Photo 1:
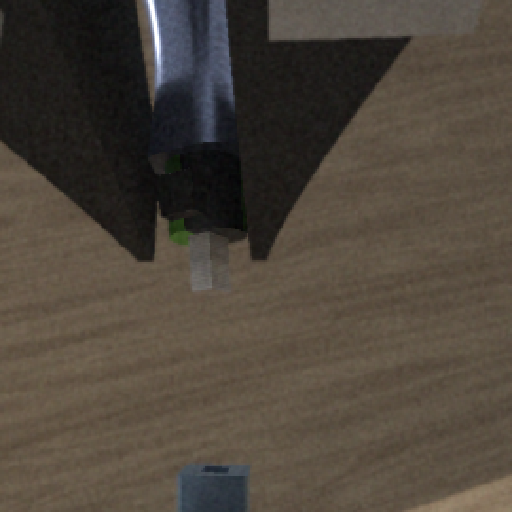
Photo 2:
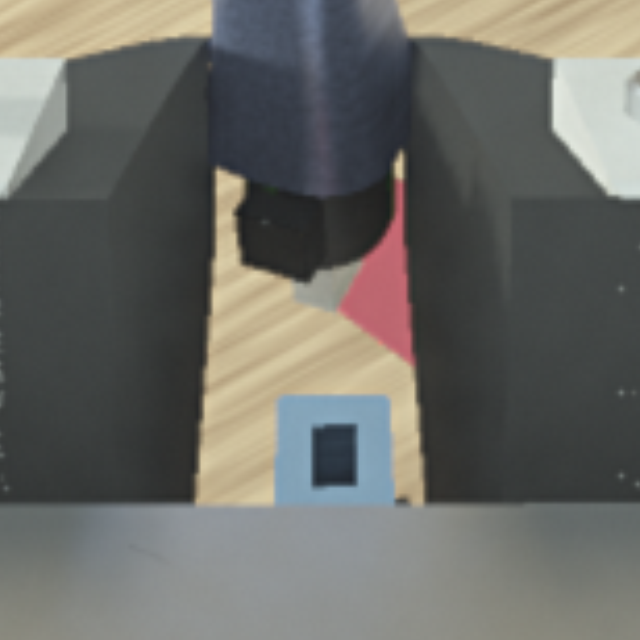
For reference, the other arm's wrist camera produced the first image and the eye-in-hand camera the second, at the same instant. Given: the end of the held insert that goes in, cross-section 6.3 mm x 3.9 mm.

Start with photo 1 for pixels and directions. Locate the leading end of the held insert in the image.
(211, 292)
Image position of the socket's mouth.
(215, 469)
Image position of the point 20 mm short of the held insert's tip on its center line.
(204, 162)
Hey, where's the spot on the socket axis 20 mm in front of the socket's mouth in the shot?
(216, 349)
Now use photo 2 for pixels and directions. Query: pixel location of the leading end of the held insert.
(329, 283)
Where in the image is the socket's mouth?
(334, 455)
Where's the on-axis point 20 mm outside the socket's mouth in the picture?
(335, 331)
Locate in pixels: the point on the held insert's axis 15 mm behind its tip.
(317, 156)
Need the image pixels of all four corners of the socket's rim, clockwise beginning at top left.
(310, 424), (356, 424), (358, 487), (310, 487)
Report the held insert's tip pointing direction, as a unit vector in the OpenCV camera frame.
[0.07, 0.81, 0.59]
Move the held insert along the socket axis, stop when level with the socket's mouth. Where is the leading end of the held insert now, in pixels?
(327, 469)
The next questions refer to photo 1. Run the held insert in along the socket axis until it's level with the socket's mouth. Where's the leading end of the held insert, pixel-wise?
(211, 470)
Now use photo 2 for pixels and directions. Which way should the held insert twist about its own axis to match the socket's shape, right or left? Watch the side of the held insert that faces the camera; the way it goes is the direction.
right
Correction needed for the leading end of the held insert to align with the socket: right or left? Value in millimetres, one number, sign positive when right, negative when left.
+1
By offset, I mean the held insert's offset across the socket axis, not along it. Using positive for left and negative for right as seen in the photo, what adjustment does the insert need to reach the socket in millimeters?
-1 mm
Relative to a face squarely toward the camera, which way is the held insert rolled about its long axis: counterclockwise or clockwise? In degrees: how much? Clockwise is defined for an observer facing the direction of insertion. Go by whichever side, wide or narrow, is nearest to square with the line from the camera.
27° clockwise
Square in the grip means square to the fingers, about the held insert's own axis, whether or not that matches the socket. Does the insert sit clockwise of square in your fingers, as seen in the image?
Yes
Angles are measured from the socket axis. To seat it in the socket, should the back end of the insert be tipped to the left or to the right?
right
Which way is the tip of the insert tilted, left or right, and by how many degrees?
Right, 4 degrees
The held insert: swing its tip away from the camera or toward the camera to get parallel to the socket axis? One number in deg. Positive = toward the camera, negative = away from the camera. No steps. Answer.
-5
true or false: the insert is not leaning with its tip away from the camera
true
